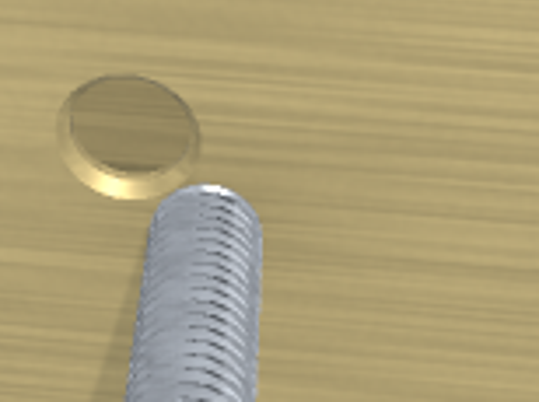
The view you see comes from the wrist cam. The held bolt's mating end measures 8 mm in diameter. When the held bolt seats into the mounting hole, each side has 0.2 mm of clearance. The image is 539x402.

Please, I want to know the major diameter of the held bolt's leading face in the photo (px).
112
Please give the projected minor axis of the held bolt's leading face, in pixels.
99
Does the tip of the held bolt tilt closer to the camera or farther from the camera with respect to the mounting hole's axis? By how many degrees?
7° farther
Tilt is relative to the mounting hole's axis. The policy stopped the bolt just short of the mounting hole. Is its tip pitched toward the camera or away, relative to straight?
Its tip is pitched away from the camera.
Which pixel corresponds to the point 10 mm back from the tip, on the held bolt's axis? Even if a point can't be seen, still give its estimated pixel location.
(197, 324)
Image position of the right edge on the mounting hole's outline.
(187, 151)
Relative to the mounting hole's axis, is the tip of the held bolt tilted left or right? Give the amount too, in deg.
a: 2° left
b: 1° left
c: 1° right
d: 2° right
a
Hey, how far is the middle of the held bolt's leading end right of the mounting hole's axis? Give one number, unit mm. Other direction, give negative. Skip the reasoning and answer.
6.6
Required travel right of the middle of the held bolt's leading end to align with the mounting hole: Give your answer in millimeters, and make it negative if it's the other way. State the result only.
-6.6
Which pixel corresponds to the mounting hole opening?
(128, 137)
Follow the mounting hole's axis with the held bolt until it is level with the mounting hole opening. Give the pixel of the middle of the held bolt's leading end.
(207, 226)
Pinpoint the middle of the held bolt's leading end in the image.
(206, 232)
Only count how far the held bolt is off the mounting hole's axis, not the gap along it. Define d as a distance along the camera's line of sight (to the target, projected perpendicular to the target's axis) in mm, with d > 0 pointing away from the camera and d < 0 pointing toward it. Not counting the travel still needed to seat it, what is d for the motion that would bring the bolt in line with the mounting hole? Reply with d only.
-5.8
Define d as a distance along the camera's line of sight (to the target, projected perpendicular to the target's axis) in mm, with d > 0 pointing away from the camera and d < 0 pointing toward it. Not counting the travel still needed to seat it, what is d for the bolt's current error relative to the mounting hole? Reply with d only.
5.8
